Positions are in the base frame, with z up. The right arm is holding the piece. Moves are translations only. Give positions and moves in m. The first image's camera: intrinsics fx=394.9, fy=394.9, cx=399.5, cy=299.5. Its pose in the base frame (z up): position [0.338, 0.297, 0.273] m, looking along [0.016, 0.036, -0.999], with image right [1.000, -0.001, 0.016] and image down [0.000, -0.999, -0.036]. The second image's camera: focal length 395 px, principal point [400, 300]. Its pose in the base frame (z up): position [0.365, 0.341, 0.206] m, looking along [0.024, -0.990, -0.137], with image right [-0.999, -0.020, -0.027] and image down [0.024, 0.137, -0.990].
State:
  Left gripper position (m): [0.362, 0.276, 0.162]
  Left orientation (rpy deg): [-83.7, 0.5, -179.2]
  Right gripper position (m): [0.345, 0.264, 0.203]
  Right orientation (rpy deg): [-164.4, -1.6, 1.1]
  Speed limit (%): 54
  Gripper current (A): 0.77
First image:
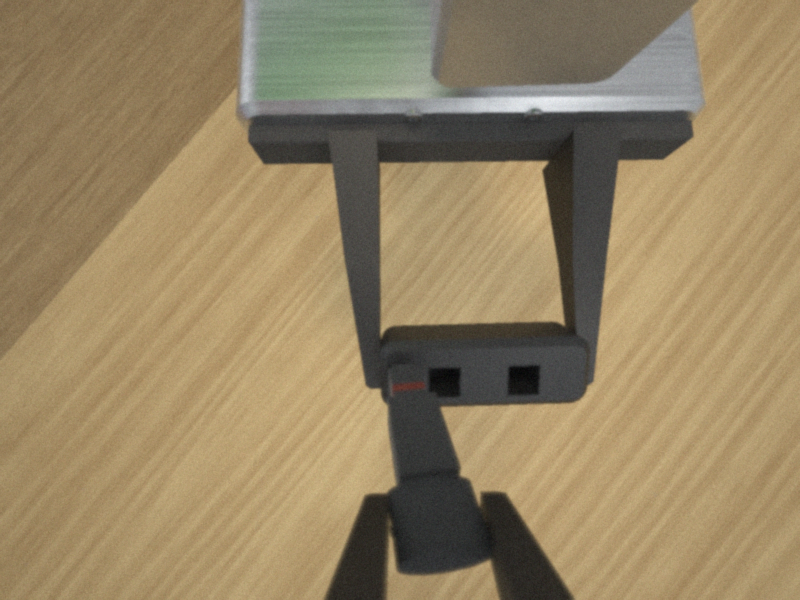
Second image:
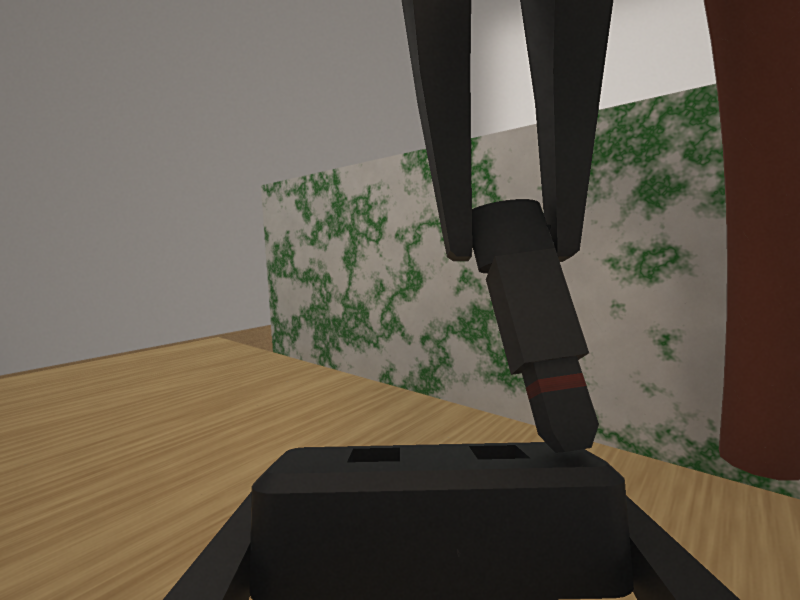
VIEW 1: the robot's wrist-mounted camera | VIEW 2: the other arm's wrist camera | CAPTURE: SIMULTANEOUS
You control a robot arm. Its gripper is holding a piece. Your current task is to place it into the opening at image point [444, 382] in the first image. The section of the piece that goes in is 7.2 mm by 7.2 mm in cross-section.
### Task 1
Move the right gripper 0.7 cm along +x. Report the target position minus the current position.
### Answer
[0.007, 0.000, 0.000]

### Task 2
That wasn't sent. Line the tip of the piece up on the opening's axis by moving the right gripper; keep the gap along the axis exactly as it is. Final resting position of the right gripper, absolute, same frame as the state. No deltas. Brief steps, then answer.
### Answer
Now at [0.345, 0.264, 0.203]
Move by [0.011, -0.003, -0.001]
x: 0.345 + 0.011 = 0.356
y: 0.264 - 0.003 = 0.261
z: 0.203 - 0.001 = 0.202
Answer: [0.356, 0.261, 0.202]
